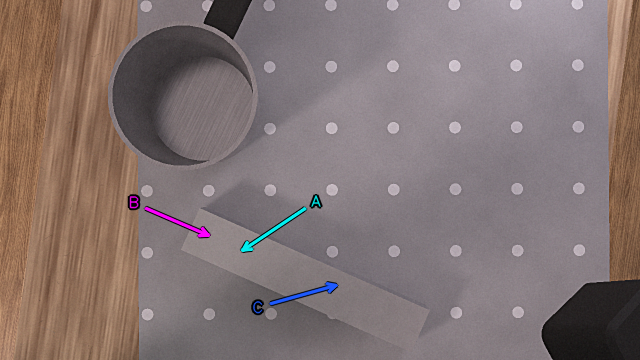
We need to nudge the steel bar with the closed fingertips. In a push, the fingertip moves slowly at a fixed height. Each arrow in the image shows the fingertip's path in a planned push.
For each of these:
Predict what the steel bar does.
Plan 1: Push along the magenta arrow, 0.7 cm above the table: It slides along with almost no turn.
